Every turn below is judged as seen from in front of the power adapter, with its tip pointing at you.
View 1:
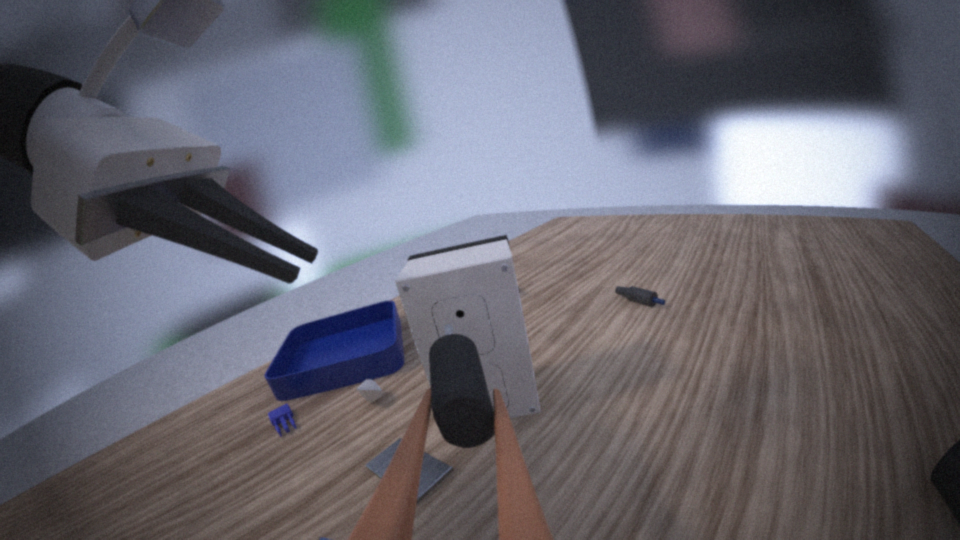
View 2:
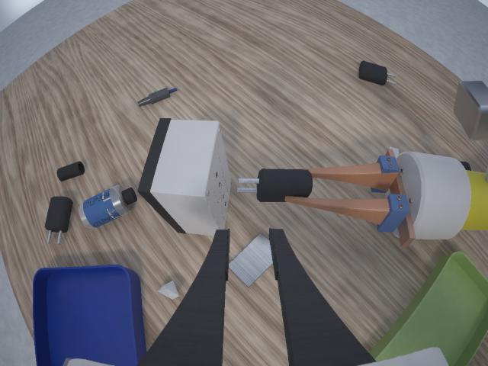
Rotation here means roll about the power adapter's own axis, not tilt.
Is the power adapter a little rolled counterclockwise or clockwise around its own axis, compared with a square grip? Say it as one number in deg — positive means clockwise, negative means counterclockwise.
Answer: 12.4
